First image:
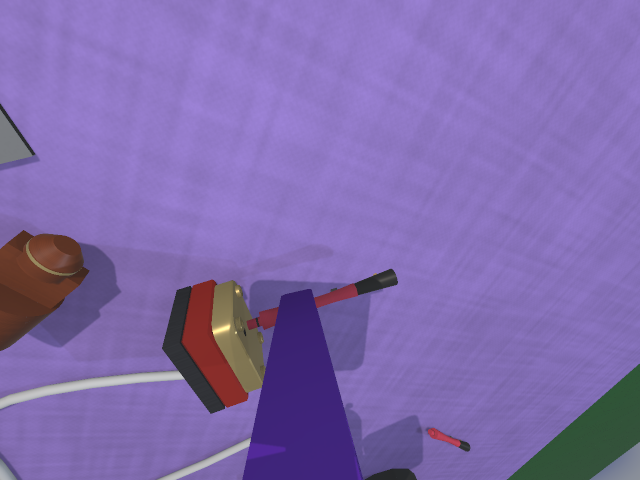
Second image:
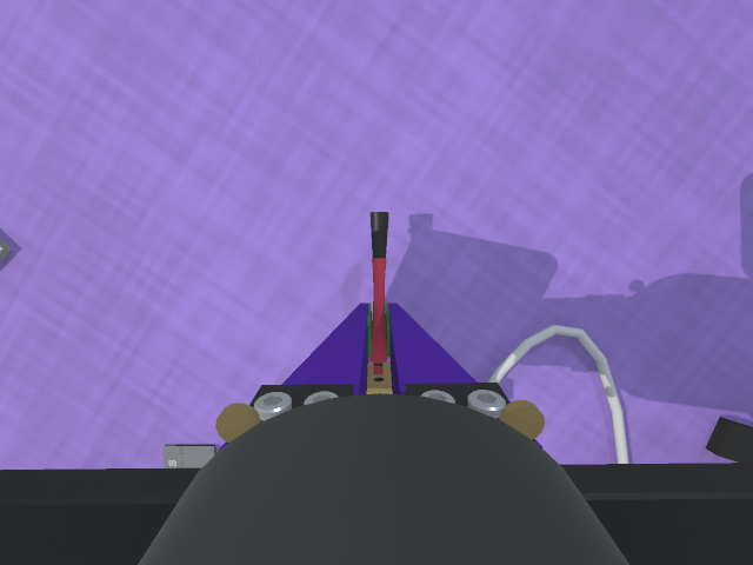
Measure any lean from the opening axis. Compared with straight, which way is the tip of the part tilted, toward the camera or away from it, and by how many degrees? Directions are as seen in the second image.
Toward the camera, 2°
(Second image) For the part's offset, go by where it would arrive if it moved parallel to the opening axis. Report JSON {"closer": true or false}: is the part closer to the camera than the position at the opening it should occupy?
{"closer": false}
